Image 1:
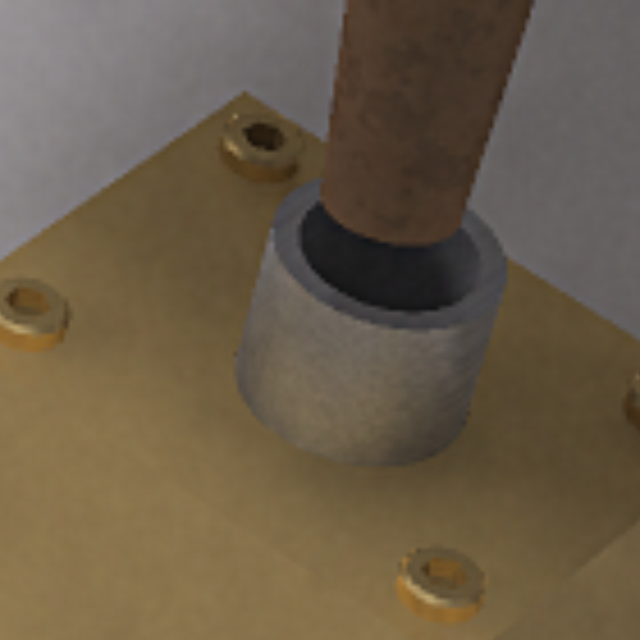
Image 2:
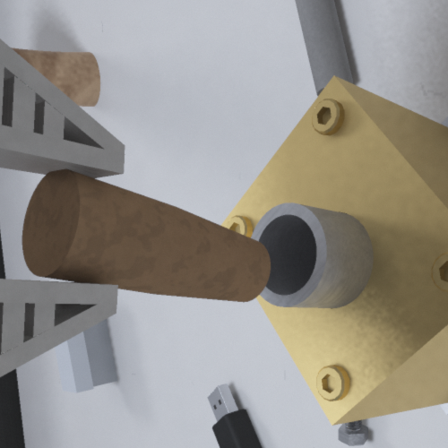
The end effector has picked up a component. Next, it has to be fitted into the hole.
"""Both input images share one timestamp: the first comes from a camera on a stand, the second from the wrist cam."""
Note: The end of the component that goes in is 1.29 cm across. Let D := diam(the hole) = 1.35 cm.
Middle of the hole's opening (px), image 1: [390, 250]
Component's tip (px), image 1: [391, 204]
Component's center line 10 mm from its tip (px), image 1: [418, 84]
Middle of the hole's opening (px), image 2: [285, 254]
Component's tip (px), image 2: [246, 270]
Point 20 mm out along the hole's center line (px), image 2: [193, 244]
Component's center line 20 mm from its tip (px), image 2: [147, 246]
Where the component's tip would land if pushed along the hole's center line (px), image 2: [274, 273]
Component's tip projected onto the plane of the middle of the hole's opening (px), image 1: [370, 277]
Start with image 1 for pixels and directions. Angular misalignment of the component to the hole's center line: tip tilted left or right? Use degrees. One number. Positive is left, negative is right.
-2.3
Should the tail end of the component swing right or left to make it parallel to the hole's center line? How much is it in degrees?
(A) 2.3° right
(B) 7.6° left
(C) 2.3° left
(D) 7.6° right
A
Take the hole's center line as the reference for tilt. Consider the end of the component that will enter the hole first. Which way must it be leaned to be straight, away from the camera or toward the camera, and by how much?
Away from the camera, 6.2°
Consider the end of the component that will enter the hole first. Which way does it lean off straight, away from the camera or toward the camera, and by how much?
Toward the camera, 6.2°
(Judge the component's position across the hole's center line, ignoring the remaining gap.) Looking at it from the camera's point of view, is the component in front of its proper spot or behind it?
front
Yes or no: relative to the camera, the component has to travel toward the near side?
No
